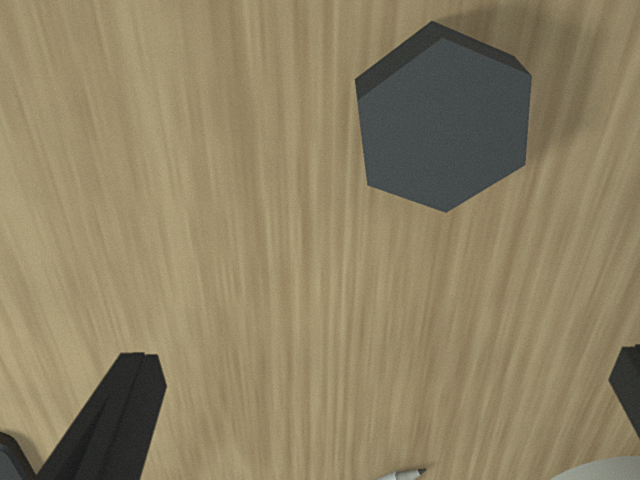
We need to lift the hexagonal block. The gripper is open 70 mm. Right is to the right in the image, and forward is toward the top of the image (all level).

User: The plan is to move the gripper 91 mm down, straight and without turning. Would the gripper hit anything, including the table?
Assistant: Yes.

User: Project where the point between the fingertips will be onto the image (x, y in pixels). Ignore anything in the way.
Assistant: (357, 125)

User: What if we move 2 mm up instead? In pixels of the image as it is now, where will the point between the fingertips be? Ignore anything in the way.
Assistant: (387, 374)

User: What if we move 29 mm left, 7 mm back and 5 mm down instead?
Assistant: (210, 370)

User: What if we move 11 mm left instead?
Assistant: (316, 365)

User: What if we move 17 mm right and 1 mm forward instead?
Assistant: (494, 362)

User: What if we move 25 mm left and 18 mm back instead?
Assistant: (239, 435)

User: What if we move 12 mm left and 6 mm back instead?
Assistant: (310, 389)
